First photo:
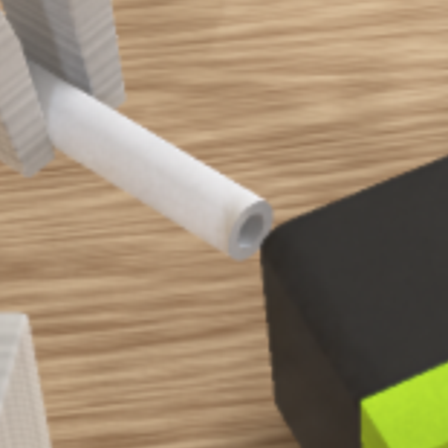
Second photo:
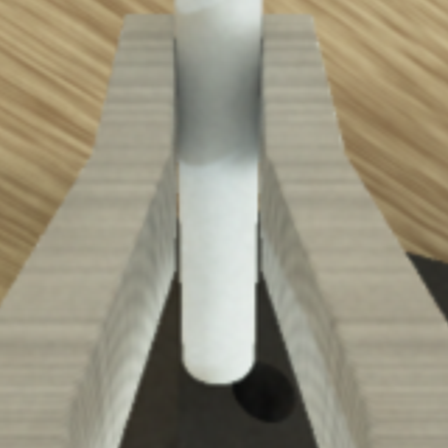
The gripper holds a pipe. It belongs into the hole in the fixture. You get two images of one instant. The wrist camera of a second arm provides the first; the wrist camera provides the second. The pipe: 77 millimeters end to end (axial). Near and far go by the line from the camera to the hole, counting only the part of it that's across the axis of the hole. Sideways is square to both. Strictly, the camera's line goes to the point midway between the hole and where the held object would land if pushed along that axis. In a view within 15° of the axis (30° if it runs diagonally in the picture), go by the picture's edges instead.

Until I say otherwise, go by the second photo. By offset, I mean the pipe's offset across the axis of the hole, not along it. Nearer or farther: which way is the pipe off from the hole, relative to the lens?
Nearer
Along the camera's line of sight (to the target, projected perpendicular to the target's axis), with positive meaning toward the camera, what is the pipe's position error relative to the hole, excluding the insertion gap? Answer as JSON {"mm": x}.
{"mm": 7}
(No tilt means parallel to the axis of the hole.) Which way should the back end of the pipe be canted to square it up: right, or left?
It should be canted right.
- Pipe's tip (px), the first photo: (250, 230)
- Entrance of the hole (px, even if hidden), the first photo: (344, 256)
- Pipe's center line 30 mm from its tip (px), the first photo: (89, 132)
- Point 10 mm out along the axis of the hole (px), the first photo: (309, 203)
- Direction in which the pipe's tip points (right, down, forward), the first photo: [0.77, 0.48, -0.41]
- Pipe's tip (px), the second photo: (218, 355)
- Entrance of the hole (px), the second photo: (264, 391)
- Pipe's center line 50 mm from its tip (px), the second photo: (218, 27)
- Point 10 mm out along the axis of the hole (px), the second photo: (296, 348)
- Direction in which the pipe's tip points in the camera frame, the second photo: [0.00, 0.77, 0.64]
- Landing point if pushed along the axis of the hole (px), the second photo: (194, 390)
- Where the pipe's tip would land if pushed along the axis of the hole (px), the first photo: (277, 273)
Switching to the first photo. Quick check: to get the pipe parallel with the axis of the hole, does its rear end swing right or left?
Right
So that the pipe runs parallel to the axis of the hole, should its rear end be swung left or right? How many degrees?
Right, 22.6 deg
